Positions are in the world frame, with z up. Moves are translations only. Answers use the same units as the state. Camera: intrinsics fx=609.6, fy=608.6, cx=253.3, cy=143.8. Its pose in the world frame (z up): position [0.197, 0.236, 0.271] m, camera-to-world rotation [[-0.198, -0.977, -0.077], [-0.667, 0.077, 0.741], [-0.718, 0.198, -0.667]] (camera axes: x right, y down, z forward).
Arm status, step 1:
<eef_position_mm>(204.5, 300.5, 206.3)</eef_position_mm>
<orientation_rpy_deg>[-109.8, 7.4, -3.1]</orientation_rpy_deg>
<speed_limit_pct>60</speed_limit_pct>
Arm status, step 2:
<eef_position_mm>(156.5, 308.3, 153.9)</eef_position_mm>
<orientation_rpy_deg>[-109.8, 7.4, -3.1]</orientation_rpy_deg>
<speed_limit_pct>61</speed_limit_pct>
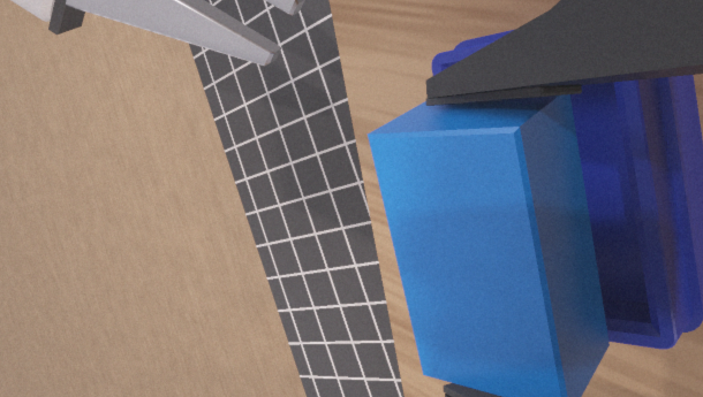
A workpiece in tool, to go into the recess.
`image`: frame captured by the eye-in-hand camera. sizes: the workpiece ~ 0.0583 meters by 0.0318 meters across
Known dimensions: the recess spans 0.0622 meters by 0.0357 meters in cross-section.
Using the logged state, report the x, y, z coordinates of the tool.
(156.5, 308.3, 153.9)
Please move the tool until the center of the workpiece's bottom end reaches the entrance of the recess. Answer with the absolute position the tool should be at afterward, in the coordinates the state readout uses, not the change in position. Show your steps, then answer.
Now at (156.5, 308.3, 153.9)
Move by (4.1, -2.9, -8.8)
x: 156.5 + 4.1 = 160.6
y: 308.3 - 2.9 = 305.4
z: 153.9 - 8.8 = 145.1
Final answer: (160.6, 305.4, 145.1)
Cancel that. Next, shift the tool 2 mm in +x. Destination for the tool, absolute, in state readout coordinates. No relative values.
(158.5, 308.3, 153.9)
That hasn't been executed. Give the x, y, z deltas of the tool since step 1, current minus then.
(-48.0, 7.8, -52.4)
